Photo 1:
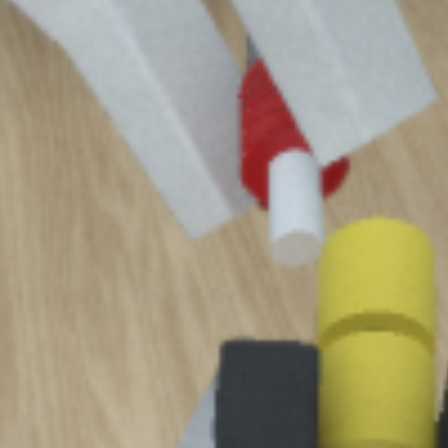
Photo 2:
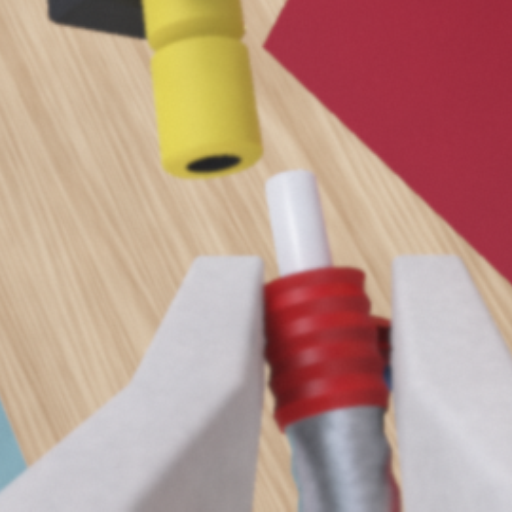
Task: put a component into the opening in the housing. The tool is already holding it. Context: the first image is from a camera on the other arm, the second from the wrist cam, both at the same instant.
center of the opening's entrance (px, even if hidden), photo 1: (376, 255)
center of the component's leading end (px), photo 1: (297, 248)
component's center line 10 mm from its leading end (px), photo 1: (293, 161)
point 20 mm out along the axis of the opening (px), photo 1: (379, 87)
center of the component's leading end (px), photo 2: (290, 180)
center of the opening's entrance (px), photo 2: (213, 163)
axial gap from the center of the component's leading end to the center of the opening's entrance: 3 mm
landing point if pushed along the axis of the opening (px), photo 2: (284, 142)
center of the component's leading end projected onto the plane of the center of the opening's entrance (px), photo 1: (295, 277)

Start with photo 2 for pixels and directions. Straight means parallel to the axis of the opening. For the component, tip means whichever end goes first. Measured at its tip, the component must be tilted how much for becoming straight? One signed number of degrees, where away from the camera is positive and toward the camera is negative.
-4°

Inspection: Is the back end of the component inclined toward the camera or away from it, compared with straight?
The back end is inclined 4° toward the camera.

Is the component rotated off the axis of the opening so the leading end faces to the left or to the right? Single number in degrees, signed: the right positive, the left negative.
-1

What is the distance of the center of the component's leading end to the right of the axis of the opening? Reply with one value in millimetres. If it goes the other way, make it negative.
+6

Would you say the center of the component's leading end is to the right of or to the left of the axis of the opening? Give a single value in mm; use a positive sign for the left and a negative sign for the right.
-6

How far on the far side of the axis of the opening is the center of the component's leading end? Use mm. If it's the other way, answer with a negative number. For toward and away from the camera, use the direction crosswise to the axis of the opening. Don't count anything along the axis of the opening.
-3

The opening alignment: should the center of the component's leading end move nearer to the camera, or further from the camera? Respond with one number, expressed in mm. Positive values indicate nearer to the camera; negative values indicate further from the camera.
-3
